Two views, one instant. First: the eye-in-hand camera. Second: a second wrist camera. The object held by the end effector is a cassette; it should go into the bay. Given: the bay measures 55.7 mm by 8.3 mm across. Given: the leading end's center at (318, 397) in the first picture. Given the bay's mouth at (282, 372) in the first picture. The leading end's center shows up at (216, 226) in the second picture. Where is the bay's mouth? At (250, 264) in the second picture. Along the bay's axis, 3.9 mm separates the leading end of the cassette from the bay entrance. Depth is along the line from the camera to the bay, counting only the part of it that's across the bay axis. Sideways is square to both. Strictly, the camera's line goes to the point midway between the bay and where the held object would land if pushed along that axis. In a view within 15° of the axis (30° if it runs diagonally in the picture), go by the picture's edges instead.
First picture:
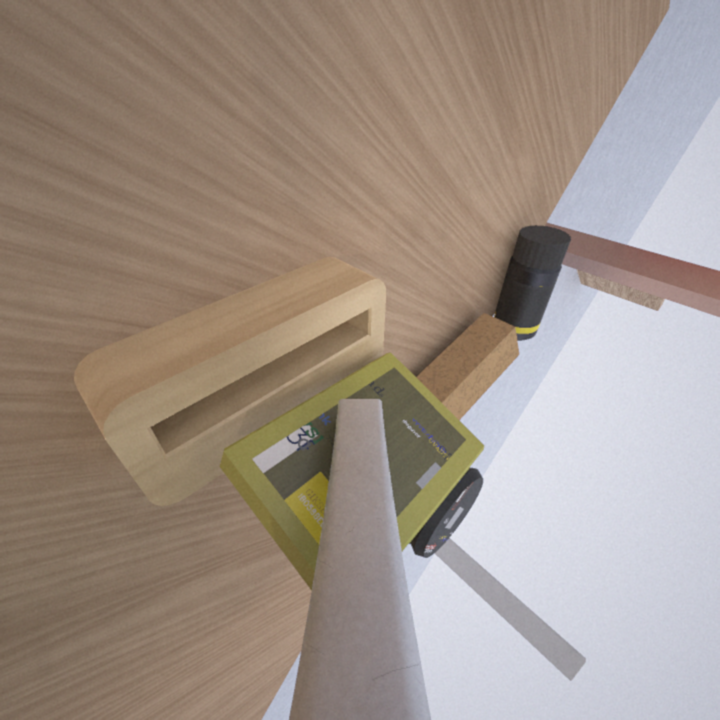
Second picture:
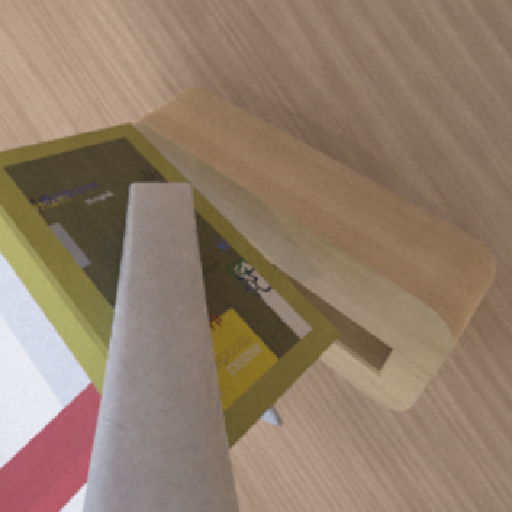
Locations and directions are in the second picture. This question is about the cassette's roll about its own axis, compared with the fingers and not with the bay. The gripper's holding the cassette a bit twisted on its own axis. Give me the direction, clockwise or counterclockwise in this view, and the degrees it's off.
Clockwise, 10.4°
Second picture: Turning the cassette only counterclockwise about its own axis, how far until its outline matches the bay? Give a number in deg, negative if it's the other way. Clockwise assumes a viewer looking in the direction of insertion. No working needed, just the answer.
10.7
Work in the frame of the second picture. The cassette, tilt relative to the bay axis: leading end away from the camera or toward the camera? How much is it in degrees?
Away, 18.5°
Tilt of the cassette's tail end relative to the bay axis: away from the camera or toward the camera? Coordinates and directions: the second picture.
Toward
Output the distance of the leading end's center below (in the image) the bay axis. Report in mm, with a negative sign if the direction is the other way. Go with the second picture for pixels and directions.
-9.4
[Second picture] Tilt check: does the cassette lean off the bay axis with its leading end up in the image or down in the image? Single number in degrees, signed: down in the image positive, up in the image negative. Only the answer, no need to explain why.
8.9
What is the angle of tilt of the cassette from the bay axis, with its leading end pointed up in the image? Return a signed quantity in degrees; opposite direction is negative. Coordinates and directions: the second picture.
-8.9
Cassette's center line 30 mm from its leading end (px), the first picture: (403, 493)
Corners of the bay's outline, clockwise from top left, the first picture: (151, 428), (370, 309), (369, 335), (166, 455)
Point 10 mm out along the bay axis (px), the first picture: (310, 395)
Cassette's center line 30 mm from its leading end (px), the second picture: (92, 288)
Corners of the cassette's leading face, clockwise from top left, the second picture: (132, 126), (338, 331), (320, 350), (123, 146)
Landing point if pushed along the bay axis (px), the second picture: (229, 214)
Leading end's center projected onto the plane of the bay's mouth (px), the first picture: (308, 389)
